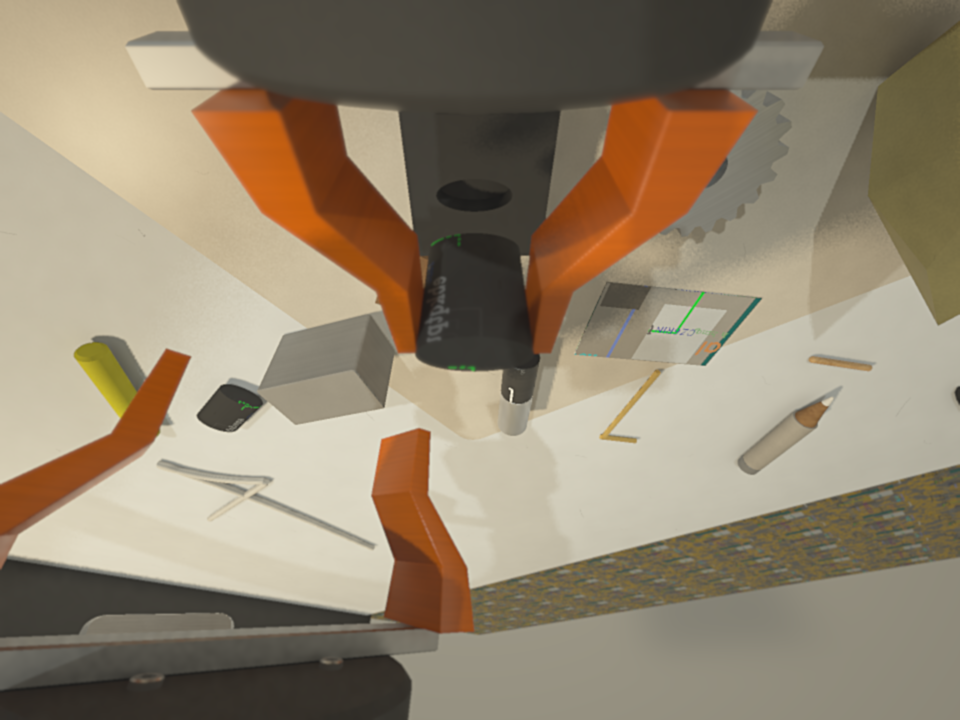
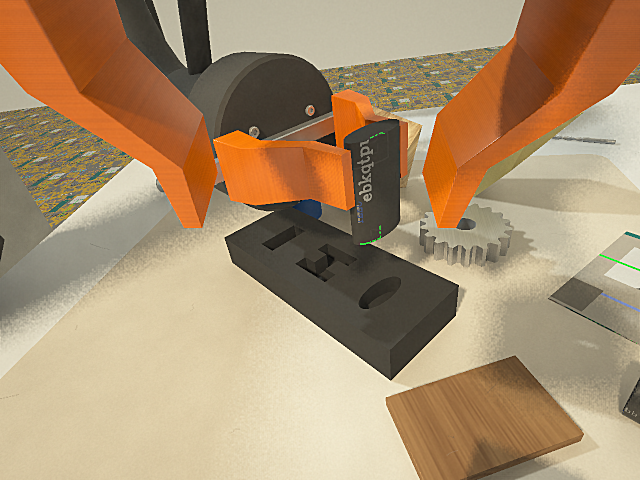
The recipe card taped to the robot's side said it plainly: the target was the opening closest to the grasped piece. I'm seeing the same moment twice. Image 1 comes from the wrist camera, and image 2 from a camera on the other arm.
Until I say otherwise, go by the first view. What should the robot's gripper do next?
It's lined up and straight, so guide it straight in.
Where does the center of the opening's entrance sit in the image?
(474, 195)
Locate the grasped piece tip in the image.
(474, 250)
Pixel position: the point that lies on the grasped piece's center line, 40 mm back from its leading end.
(474, 342)
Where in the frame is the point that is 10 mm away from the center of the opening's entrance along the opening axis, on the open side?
(474, 208)
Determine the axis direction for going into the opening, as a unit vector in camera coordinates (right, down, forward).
[0.00, -0.75, 0.67]
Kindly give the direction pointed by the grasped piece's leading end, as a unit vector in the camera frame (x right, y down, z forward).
[0.00, -0.75, 0.66]
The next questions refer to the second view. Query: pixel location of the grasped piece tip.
(377, 229)
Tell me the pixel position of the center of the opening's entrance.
(380, 292)
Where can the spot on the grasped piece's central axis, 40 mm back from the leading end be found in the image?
(372, 141)
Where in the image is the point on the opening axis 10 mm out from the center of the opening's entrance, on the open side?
(379, 276)
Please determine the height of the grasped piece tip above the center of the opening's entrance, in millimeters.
37.1 mm
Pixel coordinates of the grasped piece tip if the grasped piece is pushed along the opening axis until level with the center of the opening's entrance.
(380, 292)
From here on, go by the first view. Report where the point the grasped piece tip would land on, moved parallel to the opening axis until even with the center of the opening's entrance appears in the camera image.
(474, 196)
